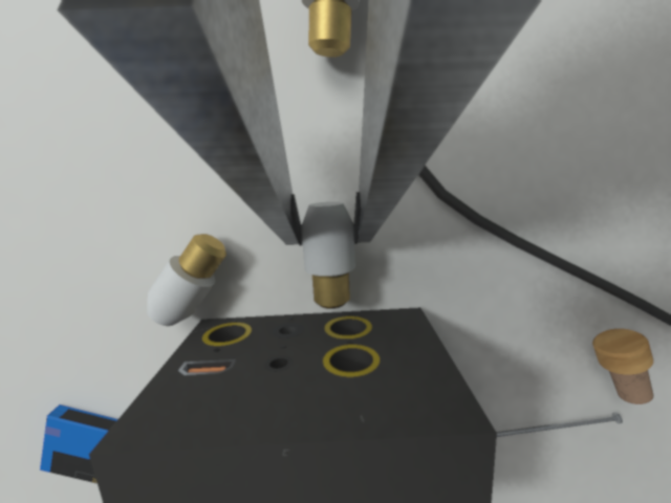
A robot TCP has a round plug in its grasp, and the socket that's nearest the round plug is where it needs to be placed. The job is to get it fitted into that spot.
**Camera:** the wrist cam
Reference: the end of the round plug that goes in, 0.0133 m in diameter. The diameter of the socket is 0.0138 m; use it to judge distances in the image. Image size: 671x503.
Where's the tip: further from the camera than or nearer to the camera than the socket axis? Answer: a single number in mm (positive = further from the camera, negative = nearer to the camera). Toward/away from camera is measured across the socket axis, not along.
0.2
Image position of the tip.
x=332, y=303
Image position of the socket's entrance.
x=348, y=326
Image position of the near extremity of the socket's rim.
x=349, y=336
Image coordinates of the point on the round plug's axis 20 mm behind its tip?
x=328, y=251
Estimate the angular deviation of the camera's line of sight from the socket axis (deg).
62.9°
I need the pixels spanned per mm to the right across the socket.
2.7
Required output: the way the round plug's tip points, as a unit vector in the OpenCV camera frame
[0.06, 0.97, 0.25]
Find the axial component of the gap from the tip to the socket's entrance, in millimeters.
9.5 mm
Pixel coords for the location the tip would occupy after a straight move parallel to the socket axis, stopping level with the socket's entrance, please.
x=333, y=327
